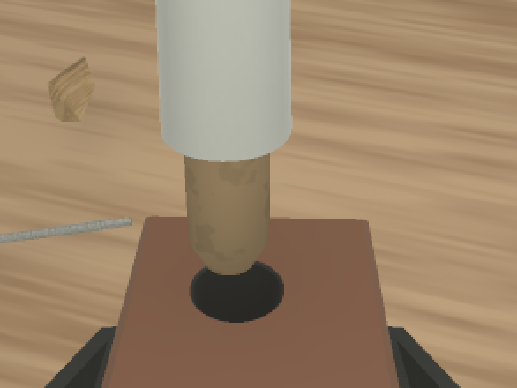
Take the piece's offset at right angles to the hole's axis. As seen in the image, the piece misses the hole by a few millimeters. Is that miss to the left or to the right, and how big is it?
To the left, 0.9 mm
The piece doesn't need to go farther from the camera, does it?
No, it doesn't.
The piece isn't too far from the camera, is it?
Yes, it is.
